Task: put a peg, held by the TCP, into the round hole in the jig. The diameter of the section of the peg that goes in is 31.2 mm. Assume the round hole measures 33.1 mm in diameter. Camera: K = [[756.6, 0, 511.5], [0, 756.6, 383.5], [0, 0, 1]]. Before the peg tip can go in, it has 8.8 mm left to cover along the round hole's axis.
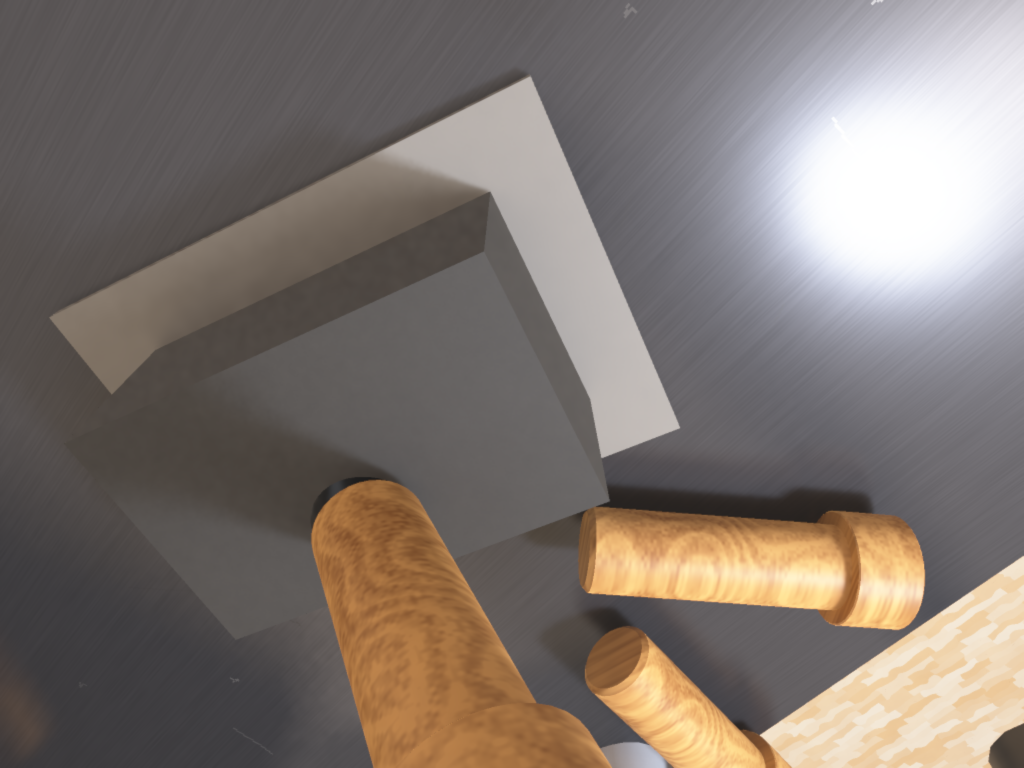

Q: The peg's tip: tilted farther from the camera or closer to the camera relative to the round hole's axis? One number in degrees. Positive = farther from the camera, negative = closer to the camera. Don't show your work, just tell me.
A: 13.2

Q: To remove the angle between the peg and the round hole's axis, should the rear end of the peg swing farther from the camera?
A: yes

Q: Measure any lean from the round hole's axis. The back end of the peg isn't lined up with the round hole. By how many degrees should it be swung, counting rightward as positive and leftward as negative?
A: -19.0°

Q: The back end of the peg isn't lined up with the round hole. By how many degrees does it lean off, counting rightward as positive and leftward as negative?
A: +19.0°

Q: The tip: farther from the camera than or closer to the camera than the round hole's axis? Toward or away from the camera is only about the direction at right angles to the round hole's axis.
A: closer

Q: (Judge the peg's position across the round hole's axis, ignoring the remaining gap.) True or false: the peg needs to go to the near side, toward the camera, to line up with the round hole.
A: False
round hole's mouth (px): [368, 524]
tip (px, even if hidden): [368, 528]
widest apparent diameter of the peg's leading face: 102 px
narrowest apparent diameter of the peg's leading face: 84 px
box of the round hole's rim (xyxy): [310, 476, 425, 568]
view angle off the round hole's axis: 39.4°
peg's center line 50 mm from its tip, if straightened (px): [329, 676]
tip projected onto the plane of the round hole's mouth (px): [373, 508]
